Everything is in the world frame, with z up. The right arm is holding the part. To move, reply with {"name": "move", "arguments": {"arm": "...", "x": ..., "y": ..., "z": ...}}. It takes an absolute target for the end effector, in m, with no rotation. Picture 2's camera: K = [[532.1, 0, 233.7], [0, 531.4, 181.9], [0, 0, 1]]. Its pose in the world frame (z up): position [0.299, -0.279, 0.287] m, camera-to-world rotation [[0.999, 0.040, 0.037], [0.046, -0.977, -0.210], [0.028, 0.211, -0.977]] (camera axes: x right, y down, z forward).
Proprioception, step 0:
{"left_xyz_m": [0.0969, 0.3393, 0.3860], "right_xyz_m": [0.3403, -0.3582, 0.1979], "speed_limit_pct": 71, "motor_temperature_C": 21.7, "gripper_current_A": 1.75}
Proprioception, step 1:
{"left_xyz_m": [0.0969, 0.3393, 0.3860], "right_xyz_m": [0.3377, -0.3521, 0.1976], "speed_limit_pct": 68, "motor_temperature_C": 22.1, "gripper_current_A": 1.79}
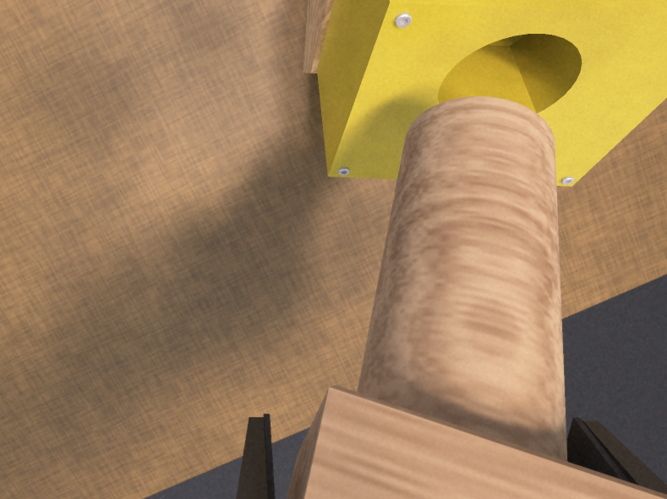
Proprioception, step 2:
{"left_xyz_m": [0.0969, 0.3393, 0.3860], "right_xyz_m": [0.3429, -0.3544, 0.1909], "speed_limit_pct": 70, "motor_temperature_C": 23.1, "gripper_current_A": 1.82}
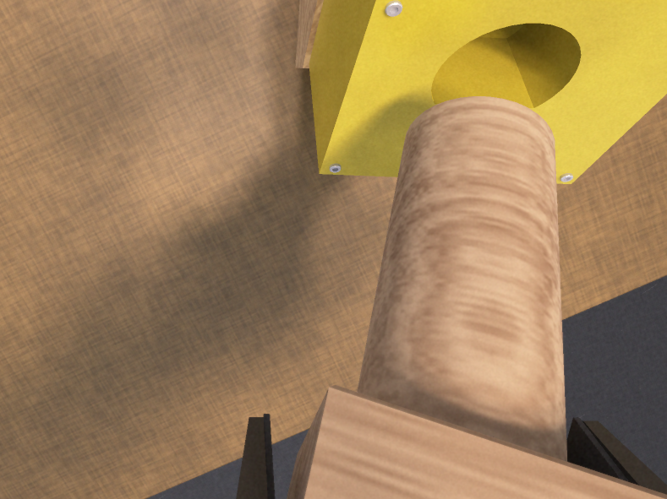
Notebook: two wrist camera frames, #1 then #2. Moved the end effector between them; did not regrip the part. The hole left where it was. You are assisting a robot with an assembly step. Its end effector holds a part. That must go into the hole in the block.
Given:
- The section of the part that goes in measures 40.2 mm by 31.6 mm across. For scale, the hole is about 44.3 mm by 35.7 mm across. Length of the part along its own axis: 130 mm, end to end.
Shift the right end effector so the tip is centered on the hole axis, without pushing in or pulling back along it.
{"name": "move", "arguments": {"arm": "right", "x": 0.3581, "y": -0.3536, "z": 0.1917}}
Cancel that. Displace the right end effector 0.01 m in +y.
{"name": "move", "arguments": {"arm": "right", "x": 0.3429, "y": -0.3444, "z": 0.1909}}
